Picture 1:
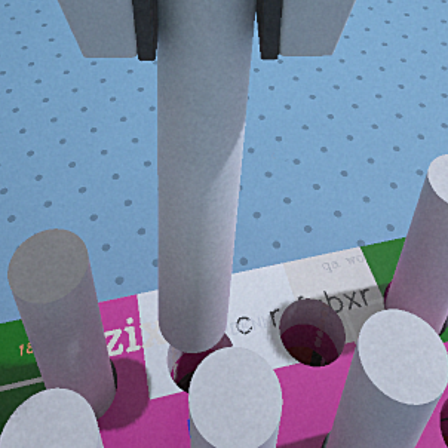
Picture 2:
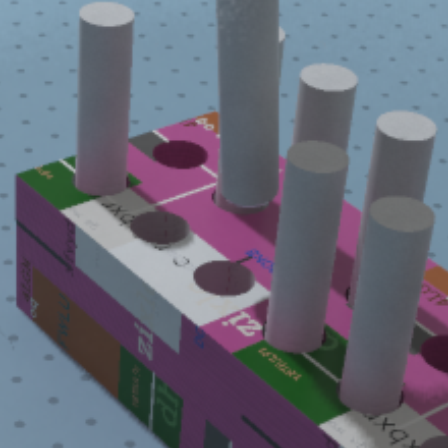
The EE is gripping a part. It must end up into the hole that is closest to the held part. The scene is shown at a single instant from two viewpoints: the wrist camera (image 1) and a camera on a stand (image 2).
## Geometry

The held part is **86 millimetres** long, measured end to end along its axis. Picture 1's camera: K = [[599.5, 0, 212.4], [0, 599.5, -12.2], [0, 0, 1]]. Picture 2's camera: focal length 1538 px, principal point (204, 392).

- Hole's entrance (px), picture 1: (201, 357)
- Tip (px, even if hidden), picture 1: (192, 320)
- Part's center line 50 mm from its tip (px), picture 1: (201, 128)
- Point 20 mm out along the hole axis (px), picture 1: (200, 311)
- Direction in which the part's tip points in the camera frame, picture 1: [-0.04, 0.87, 0.49]
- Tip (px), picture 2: (249, 193)
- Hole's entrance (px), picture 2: (224, 278)
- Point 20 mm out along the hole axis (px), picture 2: (231, 208)
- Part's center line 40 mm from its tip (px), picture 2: (247, 36)
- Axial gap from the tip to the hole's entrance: 24.1 mm
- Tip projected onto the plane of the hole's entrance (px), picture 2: (240, 278)
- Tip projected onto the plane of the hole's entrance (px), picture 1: (194, 376)
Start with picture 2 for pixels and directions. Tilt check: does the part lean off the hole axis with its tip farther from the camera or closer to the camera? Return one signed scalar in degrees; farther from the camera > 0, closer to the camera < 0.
1
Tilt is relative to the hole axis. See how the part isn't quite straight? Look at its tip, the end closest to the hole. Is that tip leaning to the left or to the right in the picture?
Right
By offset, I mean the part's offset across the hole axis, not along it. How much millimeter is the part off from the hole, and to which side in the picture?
4.0 mm to the right
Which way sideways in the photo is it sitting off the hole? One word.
right
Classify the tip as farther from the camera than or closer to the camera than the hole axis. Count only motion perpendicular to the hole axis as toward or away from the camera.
Farther
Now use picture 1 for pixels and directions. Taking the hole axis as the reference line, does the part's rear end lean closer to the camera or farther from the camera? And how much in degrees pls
Farther, 5°
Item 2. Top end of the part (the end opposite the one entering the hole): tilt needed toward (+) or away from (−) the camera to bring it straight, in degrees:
5°
